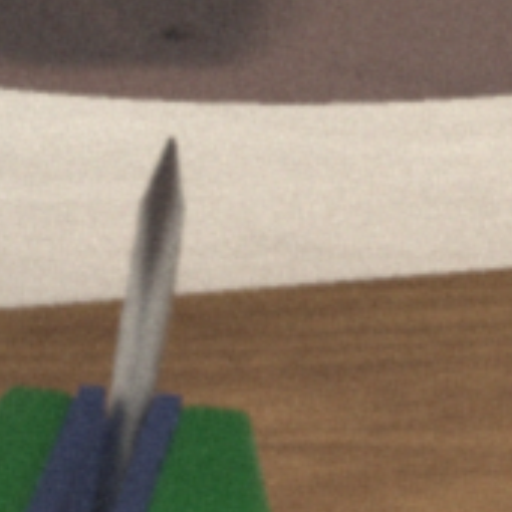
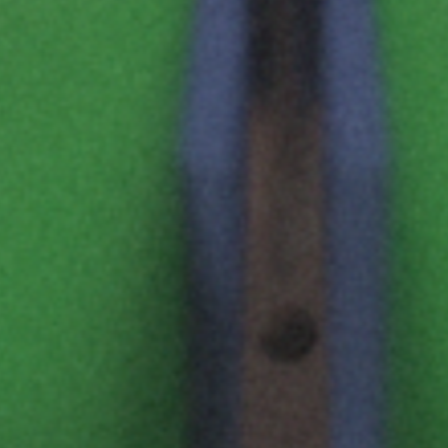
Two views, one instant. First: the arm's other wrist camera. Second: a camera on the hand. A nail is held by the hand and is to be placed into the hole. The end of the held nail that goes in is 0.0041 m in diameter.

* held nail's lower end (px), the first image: (172, 137)
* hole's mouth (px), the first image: (184, 34)
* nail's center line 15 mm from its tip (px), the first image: (147, 310)
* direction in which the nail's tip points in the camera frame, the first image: [0.10, -0.97, 0.23]
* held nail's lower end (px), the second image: (285, 278)
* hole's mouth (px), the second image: (288, 334)
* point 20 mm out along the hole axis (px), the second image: (254, 205)
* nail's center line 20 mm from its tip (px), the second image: (285, 132)
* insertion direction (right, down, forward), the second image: [0.11, 0.56, 0.82]
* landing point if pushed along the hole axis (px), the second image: (299, 333)
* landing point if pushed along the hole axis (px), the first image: (175, 35)
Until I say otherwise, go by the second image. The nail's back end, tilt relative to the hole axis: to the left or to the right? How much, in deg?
6 degrees right
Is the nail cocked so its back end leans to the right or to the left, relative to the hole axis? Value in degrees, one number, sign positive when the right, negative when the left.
6
